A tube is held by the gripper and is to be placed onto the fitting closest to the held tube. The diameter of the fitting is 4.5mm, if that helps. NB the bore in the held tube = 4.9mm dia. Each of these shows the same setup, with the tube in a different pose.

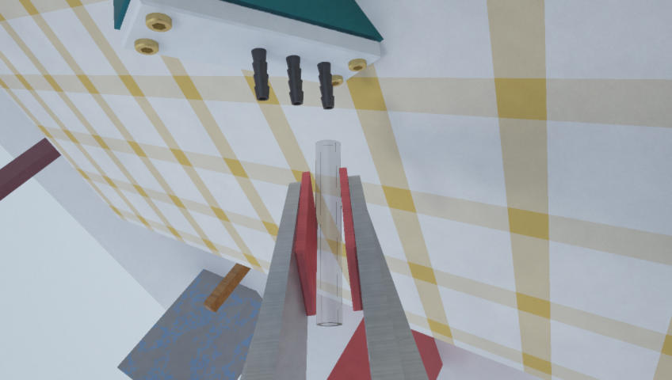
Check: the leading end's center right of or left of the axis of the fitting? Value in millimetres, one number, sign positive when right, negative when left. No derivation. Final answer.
-1.4
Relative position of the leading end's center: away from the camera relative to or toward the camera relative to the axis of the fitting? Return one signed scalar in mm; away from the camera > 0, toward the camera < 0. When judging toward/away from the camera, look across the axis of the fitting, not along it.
-3.1
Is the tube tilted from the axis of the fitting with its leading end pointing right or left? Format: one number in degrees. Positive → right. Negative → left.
5
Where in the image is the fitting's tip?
(328, 107)
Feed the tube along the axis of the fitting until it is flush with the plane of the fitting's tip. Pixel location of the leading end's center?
(323, 104)

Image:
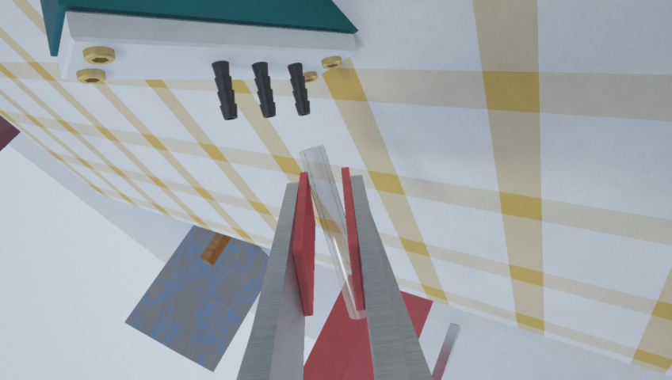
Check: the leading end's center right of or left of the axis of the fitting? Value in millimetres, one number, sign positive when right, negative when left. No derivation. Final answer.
0.1
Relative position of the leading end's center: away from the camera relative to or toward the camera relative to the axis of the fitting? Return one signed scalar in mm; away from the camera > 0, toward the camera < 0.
2.0
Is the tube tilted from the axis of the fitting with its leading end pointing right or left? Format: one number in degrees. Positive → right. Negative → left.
-6
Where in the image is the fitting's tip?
(304, 114)
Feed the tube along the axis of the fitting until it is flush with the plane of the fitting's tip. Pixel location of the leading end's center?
(304, 115)

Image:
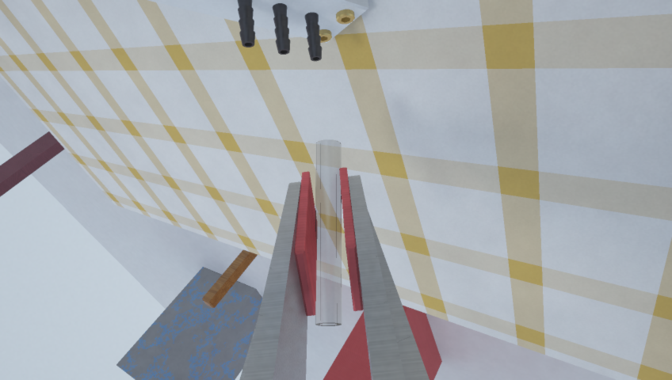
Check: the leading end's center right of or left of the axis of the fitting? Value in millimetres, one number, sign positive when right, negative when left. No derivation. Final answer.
1.1
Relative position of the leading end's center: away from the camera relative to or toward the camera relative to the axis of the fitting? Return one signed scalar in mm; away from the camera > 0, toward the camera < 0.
0.5
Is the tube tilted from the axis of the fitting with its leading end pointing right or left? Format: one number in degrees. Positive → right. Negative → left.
6
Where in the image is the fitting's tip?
(316, 58)
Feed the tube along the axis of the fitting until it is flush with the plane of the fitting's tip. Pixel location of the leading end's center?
(319, 59)

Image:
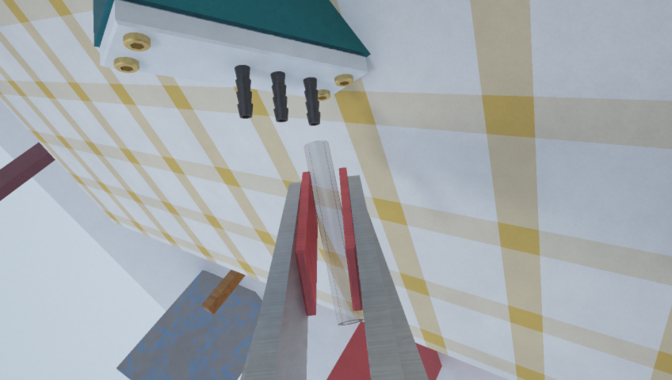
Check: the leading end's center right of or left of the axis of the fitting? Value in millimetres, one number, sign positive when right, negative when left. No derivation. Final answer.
-0.2
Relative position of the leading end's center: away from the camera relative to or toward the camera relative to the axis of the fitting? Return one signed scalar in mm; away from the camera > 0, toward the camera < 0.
-1.8
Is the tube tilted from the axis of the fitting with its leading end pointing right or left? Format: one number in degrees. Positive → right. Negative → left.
-5
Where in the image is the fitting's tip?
(314, 124)
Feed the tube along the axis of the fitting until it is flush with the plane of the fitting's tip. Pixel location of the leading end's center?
(313, 122)

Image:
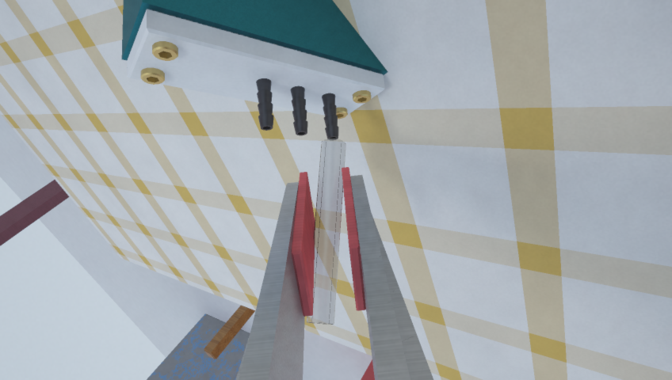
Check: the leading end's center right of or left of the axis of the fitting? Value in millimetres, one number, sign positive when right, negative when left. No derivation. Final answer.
0.1
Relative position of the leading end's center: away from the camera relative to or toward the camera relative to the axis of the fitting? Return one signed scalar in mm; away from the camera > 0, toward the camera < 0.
-2.0
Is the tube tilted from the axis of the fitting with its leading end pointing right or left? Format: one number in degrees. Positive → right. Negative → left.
10
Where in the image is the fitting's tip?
(332, 138)
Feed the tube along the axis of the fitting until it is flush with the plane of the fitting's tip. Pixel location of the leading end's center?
(333, 136)

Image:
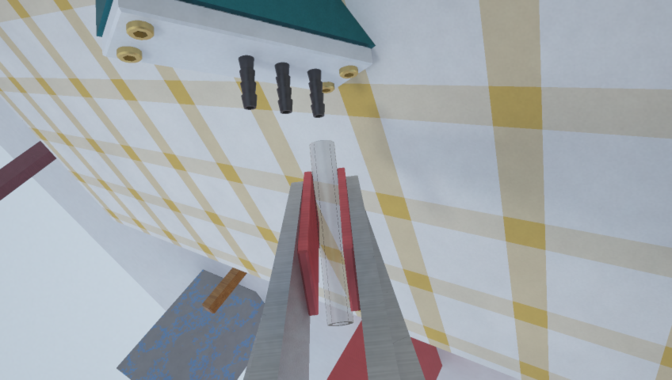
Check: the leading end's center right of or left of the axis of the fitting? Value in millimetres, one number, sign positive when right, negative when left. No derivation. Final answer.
0.0
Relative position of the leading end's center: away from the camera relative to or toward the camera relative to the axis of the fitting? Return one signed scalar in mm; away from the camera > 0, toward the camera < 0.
0.0
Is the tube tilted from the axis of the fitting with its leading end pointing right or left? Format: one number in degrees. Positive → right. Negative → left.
0
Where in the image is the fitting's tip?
(318, 116)
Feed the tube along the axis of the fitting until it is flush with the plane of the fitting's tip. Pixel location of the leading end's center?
(318, 116)
